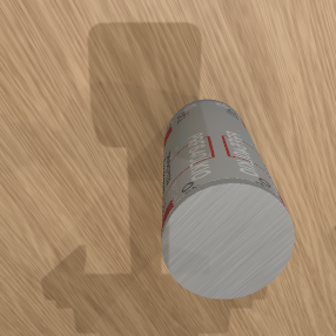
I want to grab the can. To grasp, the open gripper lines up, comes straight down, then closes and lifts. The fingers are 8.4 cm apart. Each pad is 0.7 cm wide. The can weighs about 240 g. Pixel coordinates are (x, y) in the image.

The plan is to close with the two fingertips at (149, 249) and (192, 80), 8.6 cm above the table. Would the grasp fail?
Yes.
